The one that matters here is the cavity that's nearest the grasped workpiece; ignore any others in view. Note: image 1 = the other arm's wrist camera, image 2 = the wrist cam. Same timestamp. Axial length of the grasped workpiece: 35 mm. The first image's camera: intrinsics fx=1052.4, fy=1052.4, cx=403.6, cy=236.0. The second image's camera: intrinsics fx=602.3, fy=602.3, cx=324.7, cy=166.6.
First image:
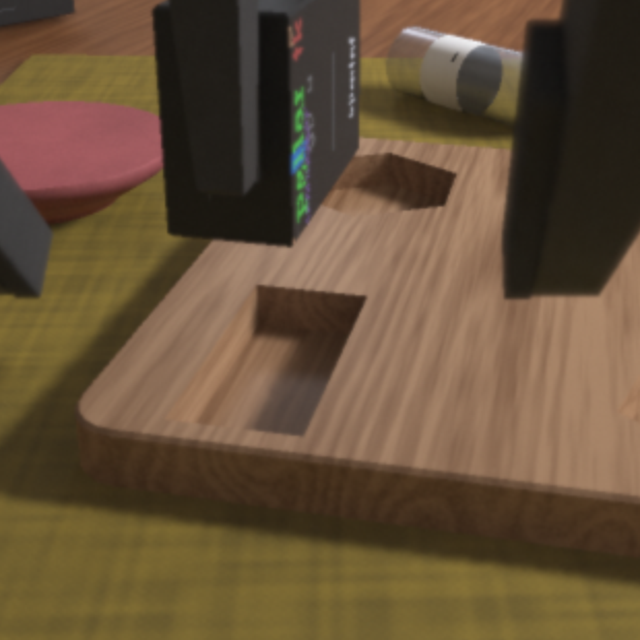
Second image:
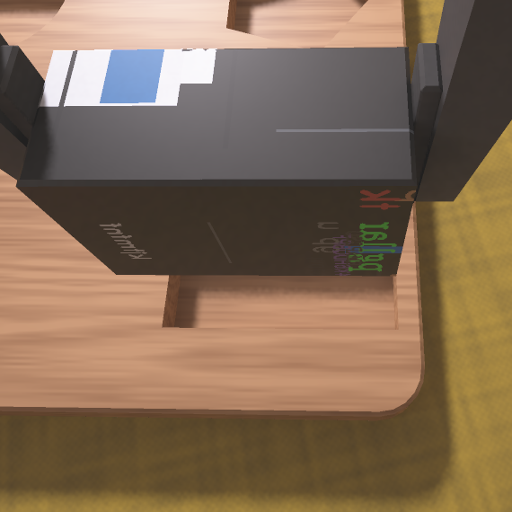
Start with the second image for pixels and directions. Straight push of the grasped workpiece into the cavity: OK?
Yes. It's lined up and straight, so push it straight in.
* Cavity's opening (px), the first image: [277, 351]
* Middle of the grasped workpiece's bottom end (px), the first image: [273, 189]
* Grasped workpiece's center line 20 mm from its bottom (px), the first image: [270, 74]
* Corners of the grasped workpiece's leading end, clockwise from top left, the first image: [260, 144], [355, 151], [290, 247], [172, 236]
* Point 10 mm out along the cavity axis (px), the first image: [275, 302]
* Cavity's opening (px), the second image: [282, 274]
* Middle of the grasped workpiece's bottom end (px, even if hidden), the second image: [259, 221]
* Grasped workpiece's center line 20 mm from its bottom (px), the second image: [240, 168]
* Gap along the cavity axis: 31.1 mm
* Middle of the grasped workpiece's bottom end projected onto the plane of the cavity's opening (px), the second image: [277, 275]
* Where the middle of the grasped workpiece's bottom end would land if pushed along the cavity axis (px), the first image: [278, 348]
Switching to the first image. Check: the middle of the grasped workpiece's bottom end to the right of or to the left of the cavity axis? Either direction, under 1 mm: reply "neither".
neither
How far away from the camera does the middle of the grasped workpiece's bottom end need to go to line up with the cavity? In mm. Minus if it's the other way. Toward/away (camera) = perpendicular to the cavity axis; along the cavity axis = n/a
-1.0
